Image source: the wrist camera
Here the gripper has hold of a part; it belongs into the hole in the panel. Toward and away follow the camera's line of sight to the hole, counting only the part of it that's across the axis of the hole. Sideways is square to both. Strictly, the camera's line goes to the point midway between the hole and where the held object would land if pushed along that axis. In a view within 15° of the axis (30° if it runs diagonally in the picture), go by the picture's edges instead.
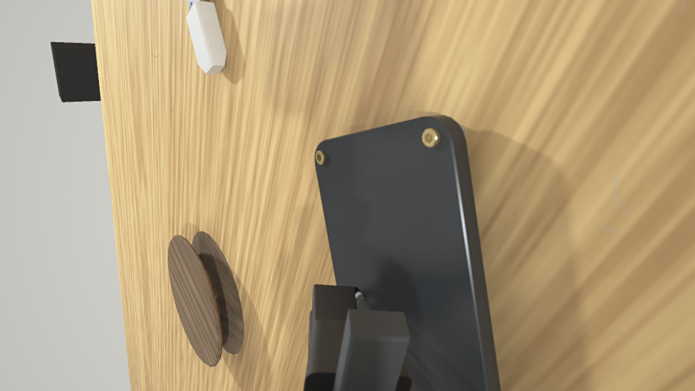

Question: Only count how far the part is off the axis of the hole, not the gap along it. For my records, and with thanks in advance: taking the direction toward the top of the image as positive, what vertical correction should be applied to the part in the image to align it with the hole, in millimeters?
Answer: +1.7 mm
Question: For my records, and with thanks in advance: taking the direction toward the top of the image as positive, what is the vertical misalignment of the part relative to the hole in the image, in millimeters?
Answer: -1.7 mm
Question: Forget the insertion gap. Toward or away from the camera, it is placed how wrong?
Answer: Too much toward the camera
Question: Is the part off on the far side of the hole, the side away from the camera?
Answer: No
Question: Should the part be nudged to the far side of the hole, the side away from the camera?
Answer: Yes
